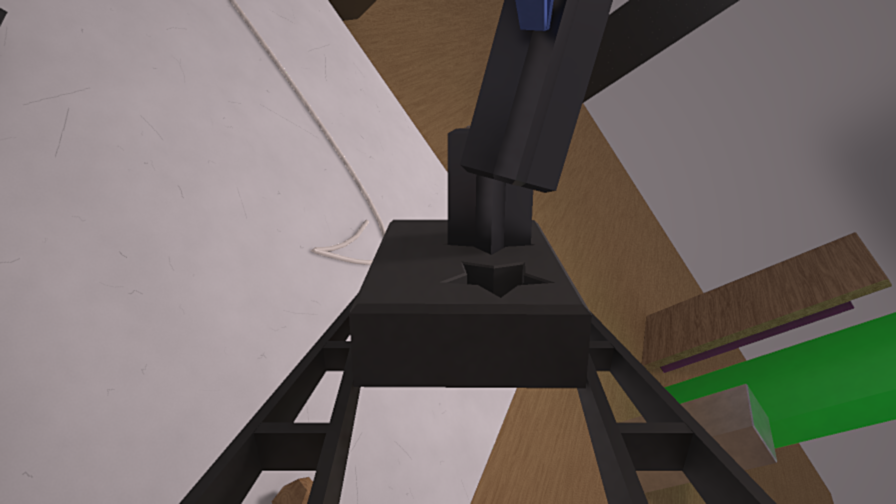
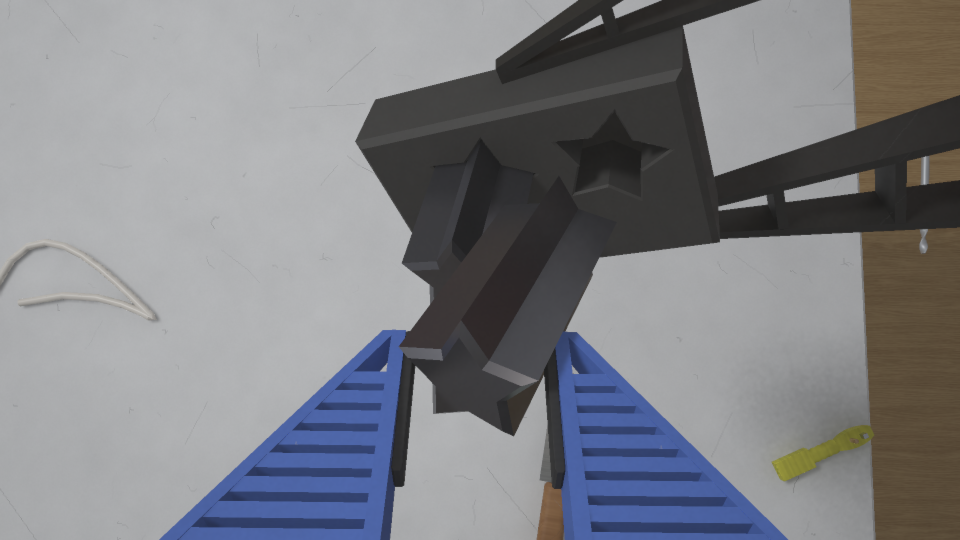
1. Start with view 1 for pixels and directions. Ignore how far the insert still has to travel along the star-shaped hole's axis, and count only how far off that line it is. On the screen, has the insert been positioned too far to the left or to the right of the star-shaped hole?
It has been positioned too far to the right.
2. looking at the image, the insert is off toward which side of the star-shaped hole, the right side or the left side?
the right side
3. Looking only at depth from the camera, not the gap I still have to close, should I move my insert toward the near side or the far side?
Toward the near side.
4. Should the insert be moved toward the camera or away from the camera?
toward the camera
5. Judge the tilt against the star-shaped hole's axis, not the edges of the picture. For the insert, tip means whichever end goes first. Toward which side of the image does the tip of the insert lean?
Left
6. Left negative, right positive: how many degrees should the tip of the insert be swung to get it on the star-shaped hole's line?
14°
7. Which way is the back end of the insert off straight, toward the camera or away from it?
Away from the camera, by 9°.
